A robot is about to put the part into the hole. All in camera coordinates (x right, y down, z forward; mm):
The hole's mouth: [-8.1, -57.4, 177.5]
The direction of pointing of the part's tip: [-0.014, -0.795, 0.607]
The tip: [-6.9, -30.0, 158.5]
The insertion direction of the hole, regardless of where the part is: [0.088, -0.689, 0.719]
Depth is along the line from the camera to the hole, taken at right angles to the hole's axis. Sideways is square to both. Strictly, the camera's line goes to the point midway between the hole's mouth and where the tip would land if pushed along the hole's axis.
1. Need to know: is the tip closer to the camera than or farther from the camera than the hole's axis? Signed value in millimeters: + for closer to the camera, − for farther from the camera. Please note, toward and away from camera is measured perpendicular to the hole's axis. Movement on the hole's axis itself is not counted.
-5

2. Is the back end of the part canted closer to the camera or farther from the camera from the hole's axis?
farther

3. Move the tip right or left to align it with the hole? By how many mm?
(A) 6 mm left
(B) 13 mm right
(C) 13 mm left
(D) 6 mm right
A

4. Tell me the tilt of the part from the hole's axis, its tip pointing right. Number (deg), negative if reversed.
-8
